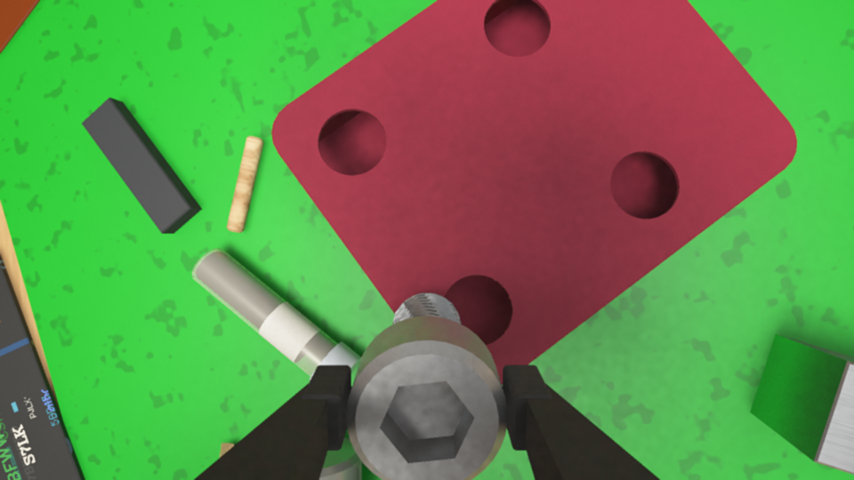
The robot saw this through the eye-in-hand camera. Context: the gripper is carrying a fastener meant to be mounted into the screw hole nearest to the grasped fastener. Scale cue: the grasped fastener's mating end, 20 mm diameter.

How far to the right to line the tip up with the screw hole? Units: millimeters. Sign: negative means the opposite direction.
14.9
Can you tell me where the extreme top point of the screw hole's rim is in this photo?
[476, 274]
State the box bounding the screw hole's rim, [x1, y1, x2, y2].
[441, 274, 512, 346]
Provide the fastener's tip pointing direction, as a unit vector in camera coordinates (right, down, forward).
[0.00, -0.16, 0.99]
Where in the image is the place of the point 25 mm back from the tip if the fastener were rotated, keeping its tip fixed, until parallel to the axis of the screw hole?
[426, 326]
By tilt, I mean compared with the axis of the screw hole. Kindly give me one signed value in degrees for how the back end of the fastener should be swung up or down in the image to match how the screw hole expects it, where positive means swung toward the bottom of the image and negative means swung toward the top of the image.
-16.0°
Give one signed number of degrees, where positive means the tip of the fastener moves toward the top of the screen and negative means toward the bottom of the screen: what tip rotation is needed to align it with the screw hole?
-16.0
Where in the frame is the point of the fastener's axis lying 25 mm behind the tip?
[426, 354]
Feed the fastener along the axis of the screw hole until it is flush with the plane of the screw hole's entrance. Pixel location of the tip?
[426, 323]
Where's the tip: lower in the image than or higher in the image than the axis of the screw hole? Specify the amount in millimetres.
Lower, 4.1 mm
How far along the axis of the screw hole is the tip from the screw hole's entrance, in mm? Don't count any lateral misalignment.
Unclear when looking along the axis: probably 0 to 12 mm. A side view would settle it.
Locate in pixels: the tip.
[426, 324]
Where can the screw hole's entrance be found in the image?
[477, 310]
